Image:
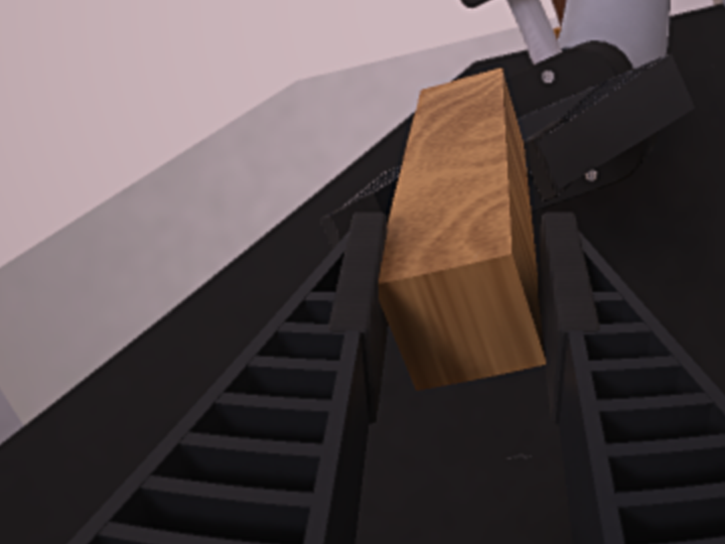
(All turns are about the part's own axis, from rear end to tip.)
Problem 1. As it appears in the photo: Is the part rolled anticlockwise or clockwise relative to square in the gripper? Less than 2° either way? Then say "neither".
anticlockwise
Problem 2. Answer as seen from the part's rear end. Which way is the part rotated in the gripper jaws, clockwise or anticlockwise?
anticlockwise
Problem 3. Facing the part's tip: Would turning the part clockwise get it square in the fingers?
no
